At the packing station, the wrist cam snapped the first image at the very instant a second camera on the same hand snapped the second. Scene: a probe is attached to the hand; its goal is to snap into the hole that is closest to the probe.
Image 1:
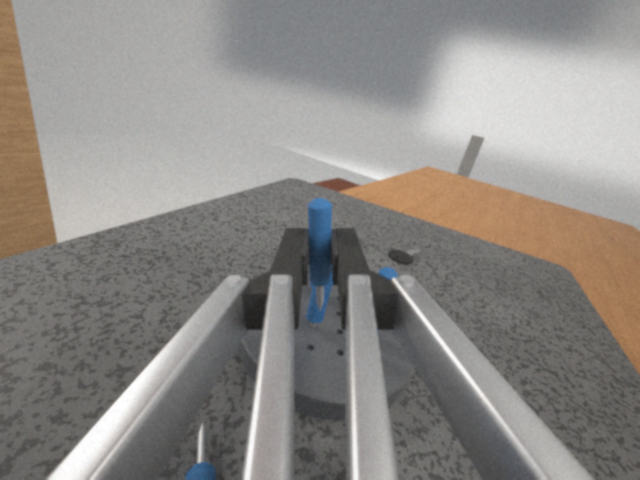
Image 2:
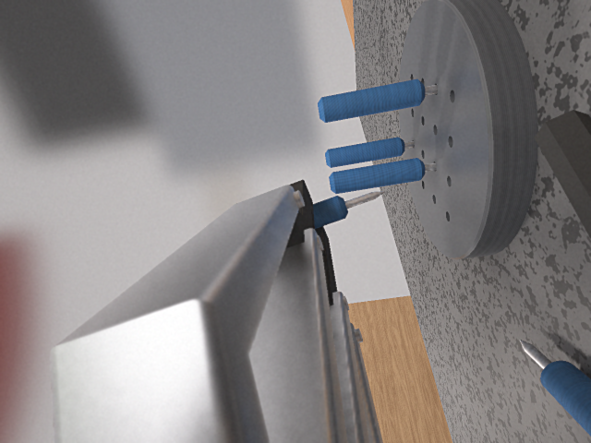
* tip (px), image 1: (319, 310)
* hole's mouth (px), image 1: (310, 347)
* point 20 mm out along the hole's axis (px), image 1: (317, 318)
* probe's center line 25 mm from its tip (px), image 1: (319, 268)
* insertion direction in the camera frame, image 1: [-0.20, 0.88, 0.43]
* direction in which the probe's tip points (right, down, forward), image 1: [0.00, 0.89, 0.45]
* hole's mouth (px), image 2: (449, 181)
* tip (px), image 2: (385, 191)
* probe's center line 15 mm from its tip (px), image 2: (349, 203)
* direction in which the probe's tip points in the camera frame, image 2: [0.93, -0.33, -0.17]
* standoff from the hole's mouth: 25.3 mm
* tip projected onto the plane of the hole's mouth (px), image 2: (449, 181)
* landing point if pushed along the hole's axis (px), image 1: (310, 347)

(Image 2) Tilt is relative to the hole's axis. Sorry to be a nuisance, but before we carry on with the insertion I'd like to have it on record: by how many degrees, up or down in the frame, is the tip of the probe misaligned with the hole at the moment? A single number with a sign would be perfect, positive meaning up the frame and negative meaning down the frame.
+11°

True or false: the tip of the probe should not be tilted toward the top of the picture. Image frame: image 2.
True

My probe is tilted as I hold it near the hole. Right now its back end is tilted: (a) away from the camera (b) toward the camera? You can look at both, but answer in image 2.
a

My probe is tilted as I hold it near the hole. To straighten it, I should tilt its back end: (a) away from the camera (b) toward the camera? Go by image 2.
b
